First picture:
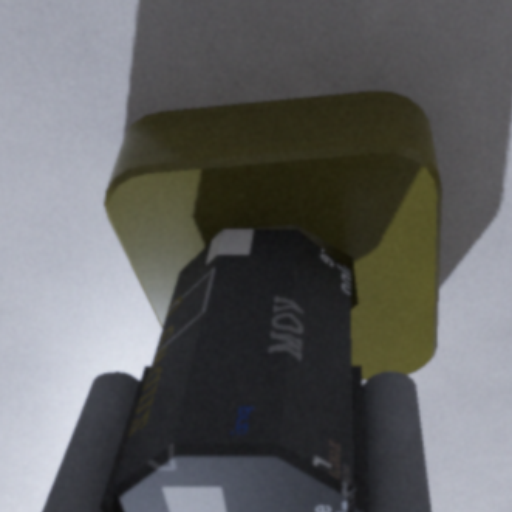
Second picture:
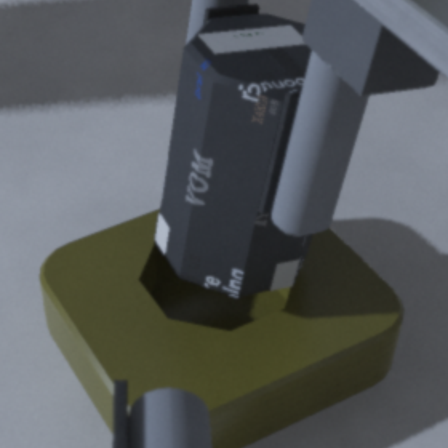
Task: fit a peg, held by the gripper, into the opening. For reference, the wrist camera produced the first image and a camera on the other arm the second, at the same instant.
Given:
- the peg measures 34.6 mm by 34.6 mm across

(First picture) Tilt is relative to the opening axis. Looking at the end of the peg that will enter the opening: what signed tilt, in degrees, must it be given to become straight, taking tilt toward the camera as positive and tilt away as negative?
8.7°

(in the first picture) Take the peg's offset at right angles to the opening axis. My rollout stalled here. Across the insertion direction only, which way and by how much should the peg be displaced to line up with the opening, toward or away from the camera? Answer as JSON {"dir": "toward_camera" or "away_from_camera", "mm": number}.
{"dir": "away_from_camera", "mm": 3.8}

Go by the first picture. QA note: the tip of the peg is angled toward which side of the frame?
Right

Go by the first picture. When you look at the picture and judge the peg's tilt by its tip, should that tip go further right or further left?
The tip should go further left.

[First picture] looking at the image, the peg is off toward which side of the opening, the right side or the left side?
the left side
